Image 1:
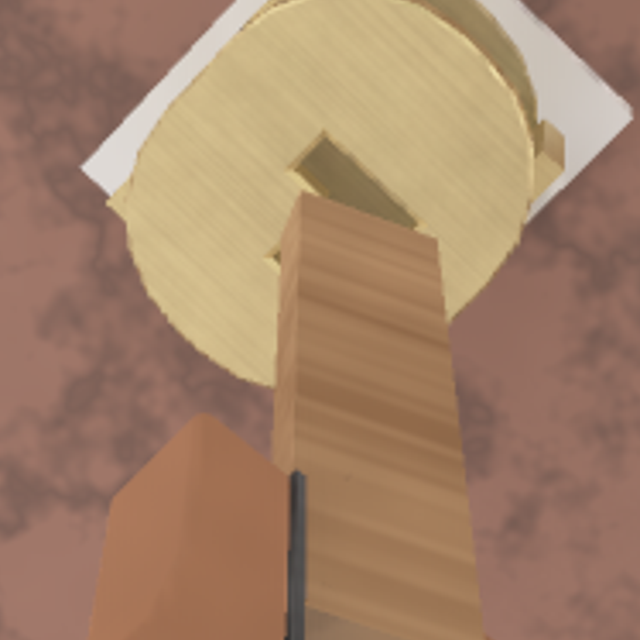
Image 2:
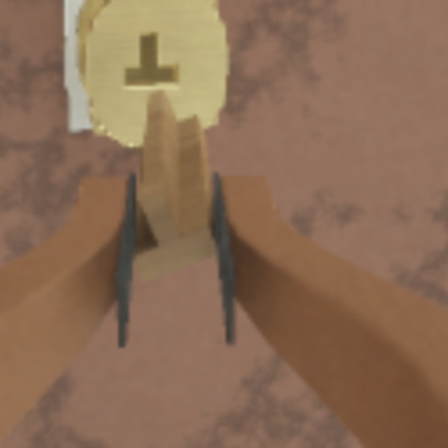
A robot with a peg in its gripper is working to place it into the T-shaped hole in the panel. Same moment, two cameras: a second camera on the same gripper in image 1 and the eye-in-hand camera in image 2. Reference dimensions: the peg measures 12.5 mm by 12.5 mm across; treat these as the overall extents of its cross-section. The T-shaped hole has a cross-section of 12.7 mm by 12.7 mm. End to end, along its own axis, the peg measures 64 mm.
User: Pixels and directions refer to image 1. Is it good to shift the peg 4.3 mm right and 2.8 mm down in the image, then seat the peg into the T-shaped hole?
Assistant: No. That move goes the wrong way. Tilt the peg's rear end 6 degrees left and 9 degrees up in the image, pivoting on its leading end. Twist it 21 degrees clockwise, as seen from its rear end. Shift the peg 4.3 mm left and 2.8 mm down in the image. Then slide it straight in.
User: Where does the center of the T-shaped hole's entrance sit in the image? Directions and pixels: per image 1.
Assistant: (328, 227)
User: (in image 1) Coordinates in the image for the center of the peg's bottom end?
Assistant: (342, 277)
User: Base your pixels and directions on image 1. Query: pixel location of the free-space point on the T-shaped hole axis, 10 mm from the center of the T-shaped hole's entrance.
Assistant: (317, 252)
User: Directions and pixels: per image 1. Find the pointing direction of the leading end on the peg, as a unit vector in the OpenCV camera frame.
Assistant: [-0.02, -0.38, 0.92]
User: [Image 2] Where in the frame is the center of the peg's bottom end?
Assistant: (167, 117)
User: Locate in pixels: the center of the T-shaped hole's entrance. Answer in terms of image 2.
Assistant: (150, 61)
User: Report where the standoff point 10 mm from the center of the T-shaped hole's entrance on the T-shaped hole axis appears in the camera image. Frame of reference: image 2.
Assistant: (157, 71)
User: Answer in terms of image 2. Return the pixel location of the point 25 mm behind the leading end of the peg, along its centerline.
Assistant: (166, 152)
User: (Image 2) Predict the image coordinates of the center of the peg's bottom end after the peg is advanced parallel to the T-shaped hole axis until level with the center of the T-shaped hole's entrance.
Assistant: (145, 80)
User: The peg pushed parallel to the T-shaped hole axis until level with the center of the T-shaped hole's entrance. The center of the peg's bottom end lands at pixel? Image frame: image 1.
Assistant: (371, 200)
